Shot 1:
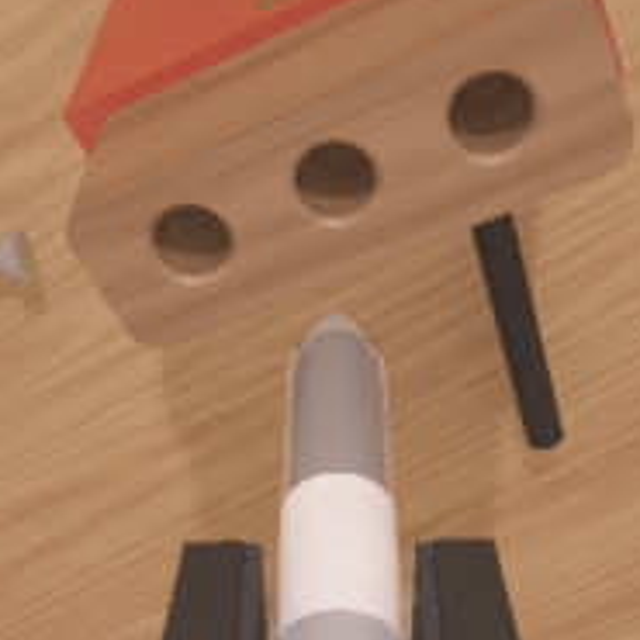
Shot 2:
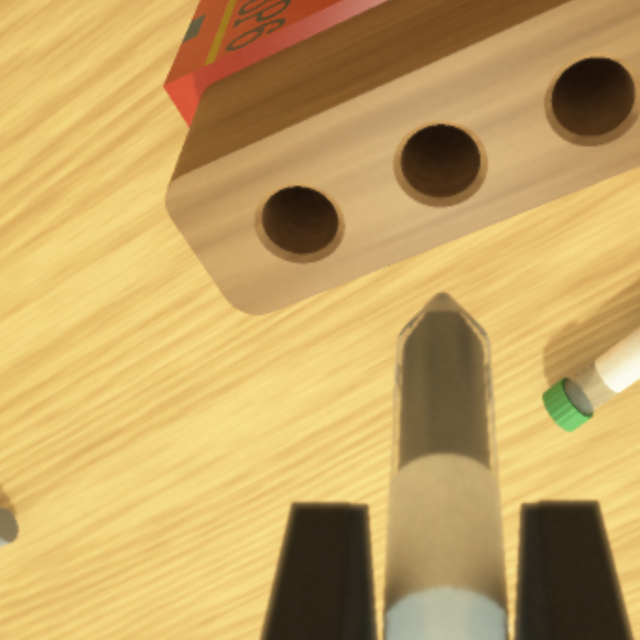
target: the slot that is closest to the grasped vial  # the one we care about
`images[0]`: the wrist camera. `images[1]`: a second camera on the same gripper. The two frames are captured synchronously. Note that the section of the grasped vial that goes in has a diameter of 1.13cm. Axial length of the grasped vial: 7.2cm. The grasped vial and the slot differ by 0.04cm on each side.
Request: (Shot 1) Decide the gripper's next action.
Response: It's lined up and straight, so push it straight in.
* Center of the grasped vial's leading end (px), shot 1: [336, 321]
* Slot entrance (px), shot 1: [335, 184]
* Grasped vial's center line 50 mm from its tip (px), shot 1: [339, 628]
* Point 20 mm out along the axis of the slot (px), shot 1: [336, 253]
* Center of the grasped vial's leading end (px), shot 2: [442, 301]
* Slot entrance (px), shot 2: [440, 165]
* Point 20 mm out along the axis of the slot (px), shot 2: [441, 234]
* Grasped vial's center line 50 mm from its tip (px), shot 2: [445, 606]
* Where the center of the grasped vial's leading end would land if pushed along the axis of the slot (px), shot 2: [441, 165]
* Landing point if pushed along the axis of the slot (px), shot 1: [334, 184]
